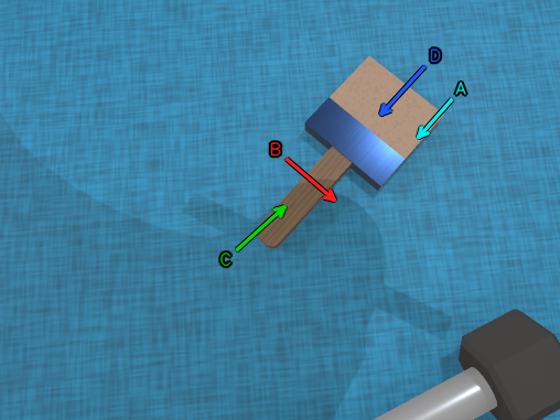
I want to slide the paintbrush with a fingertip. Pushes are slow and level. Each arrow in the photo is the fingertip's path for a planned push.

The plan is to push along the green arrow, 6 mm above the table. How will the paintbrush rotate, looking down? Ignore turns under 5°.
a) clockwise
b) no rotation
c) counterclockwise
b
